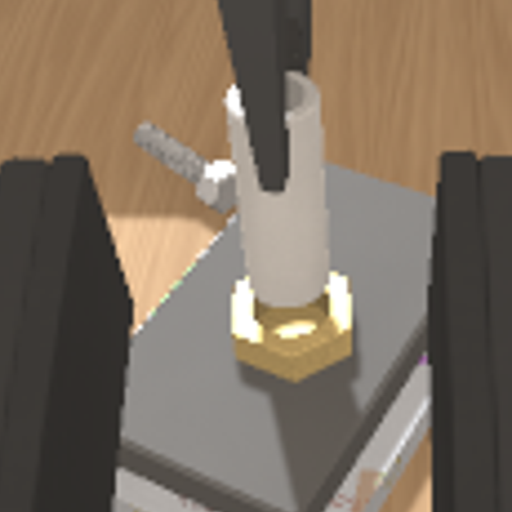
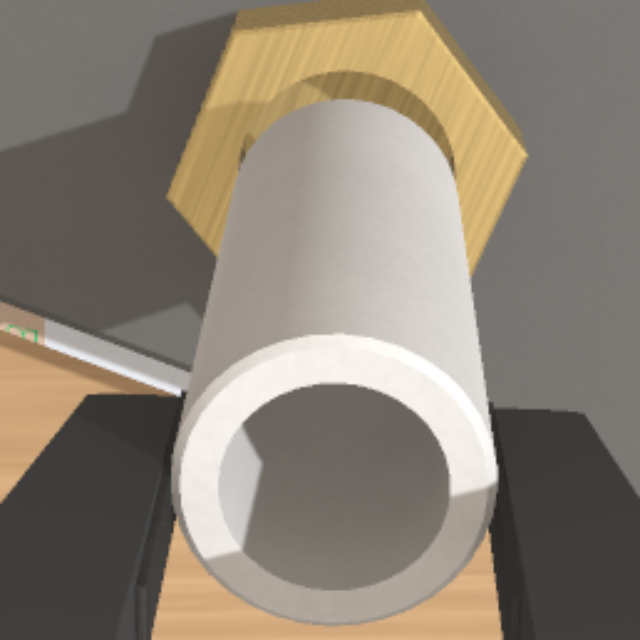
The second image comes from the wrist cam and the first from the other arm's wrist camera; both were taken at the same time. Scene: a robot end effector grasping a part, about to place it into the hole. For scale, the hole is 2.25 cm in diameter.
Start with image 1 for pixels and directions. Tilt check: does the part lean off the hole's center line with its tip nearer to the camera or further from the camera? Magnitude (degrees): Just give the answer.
0.0°
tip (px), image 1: (288, 278)
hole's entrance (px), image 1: (291, 305)
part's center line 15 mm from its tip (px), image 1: (285, 238)
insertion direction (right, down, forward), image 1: [0.02, 0.69, 0.73]
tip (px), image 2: (346, 209)
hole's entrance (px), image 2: (347, 177)
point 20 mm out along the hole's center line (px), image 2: (345, 239)
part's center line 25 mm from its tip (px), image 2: (342, 299)
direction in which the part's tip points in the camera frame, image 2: [-0.06, -0.39, 0.92]
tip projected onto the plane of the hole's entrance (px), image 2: (347, 177)
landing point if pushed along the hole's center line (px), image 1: (291, 305)
